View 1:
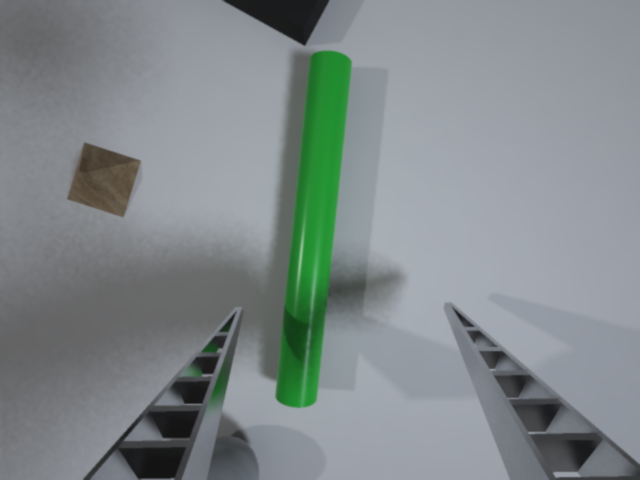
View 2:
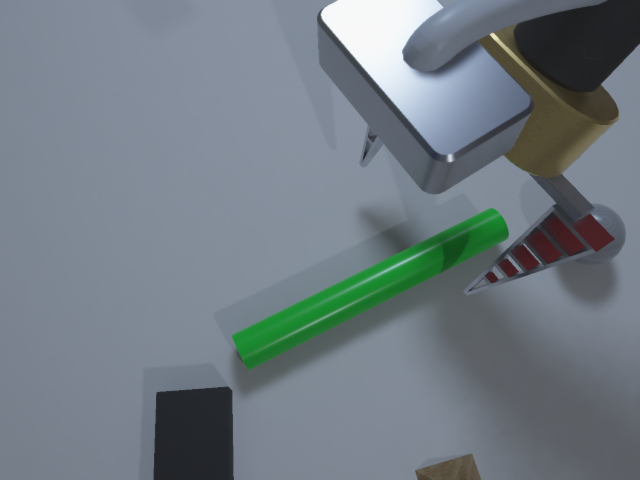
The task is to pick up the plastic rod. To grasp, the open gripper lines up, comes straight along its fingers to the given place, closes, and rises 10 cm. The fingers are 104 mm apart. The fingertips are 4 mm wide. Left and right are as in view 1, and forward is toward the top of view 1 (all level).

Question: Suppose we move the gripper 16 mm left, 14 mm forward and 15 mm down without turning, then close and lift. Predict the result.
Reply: It's held firmly, and lifts cleanly.

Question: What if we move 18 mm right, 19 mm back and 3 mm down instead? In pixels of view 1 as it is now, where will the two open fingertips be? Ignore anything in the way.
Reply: (279, 344) and (476, 340)

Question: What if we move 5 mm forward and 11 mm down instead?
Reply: (247, 295) and (436, 291)
